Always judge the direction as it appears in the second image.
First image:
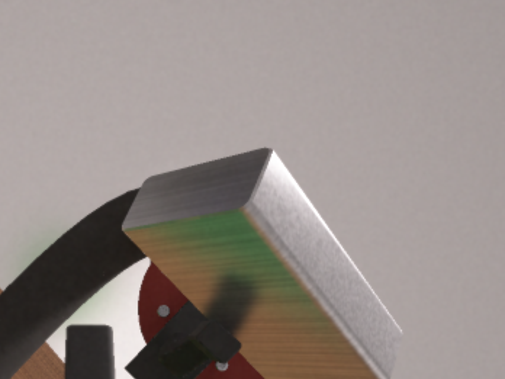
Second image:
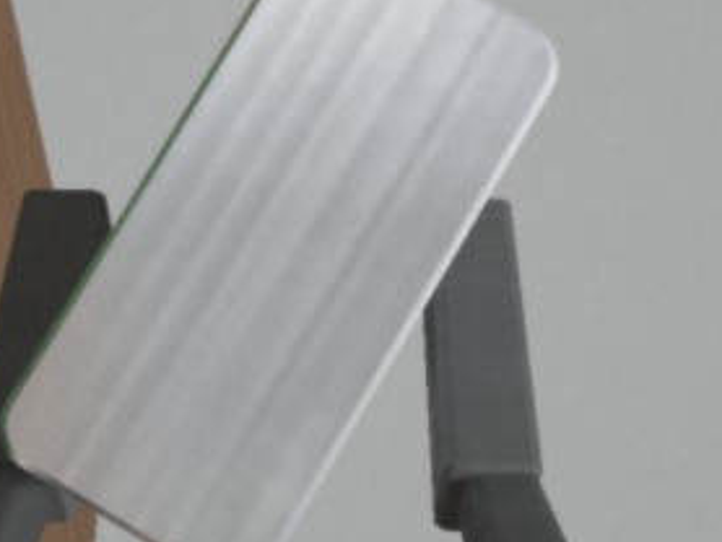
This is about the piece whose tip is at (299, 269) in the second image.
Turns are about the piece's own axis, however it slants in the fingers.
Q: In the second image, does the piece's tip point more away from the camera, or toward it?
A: away
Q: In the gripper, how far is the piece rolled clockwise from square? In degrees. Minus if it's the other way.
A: 30
